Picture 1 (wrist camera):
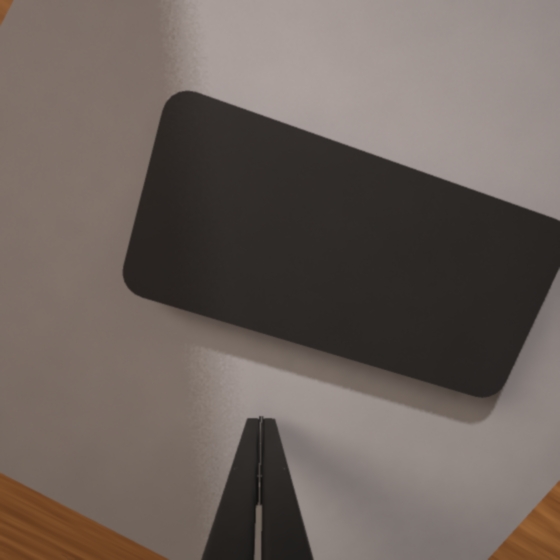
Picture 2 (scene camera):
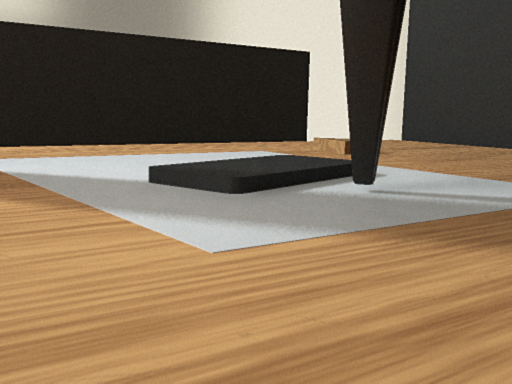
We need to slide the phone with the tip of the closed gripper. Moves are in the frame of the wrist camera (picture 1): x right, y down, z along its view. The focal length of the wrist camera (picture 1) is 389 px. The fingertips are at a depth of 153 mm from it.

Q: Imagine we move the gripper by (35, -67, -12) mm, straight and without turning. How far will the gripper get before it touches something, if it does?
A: About 33 mm

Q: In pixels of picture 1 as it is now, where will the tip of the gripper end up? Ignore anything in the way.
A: (356, 256)

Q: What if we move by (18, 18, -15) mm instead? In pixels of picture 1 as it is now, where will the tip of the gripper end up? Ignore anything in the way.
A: (309, 495)

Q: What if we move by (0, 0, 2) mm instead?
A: (261, 425)

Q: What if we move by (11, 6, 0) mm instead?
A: (289, 443)
